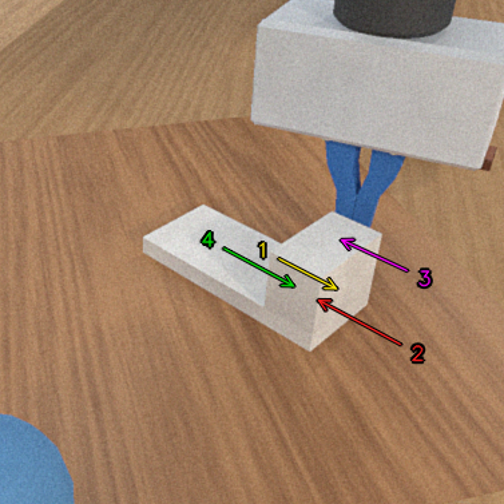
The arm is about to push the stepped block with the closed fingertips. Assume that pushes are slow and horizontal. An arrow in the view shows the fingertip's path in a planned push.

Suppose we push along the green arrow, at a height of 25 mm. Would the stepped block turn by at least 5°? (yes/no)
yes
